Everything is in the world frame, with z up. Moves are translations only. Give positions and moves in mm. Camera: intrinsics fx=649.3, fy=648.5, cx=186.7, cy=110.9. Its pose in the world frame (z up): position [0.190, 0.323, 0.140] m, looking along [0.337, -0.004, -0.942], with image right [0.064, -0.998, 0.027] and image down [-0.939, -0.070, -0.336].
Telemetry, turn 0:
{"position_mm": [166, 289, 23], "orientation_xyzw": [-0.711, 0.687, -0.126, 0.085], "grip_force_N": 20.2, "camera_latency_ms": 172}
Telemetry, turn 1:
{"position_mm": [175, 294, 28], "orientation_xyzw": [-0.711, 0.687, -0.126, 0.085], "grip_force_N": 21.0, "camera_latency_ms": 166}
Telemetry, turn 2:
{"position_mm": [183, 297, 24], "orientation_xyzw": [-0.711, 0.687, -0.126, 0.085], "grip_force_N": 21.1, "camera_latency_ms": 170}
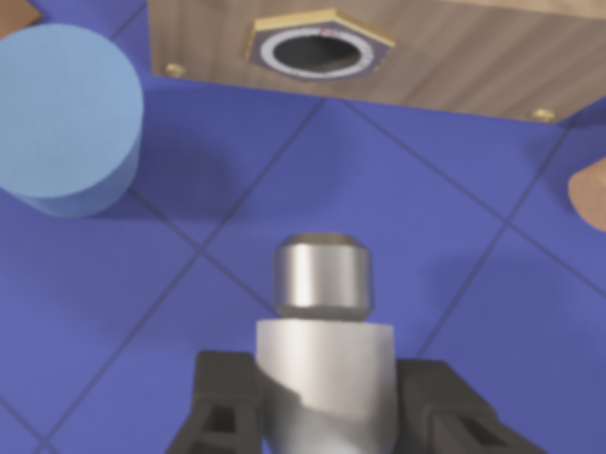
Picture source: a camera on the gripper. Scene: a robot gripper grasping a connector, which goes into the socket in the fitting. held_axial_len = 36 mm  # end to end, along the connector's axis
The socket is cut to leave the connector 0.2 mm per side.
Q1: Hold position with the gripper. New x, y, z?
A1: [183, 297, 24]
